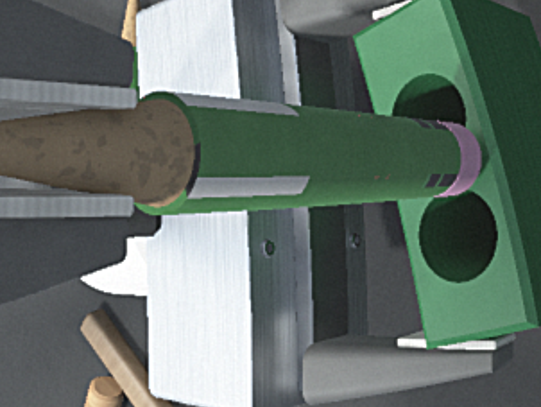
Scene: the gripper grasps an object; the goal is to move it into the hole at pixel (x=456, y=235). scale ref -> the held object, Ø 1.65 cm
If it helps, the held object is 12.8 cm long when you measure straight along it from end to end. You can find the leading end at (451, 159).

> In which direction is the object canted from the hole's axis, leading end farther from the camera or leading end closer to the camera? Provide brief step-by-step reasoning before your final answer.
Leading end at (451, 159)
50 mm back along its center line: (334, 157)
If it were straight, that would be at (313, 156)
The difference has a component of 20.4 px closer to the camera
At about 4.28 px/mm, that's 20.4 / 4.28 = 4.8 mm
Its rear end leans asin(4.8 / 50) = 6° that way, so its leading end points farther from the camera
Answer: Farther
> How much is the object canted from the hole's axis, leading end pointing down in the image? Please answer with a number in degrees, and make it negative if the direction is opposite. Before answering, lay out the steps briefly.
Leading end at (451, 159)
50 mm back along its center line: (334, 157)
If it were straight, that would be at (313, 156)
The difference has a component of 2.9 px down in the image
At about 5.69 px/mm, that's 2.9 / 5.69 = 0.5 mm
Its rear end leans asin(0.5 / 50) = 1° that way, so its leading end points up in the image
Answer: -1
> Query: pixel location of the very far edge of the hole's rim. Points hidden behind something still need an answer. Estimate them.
(418, 236)
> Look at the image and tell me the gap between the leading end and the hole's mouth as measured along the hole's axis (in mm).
2.6 mm
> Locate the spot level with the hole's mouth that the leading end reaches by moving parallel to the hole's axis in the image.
(456, 159)
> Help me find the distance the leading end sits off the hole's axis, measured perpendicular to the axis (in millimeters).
17.6 mm
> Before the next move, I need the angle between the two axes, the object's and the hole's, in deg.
6°
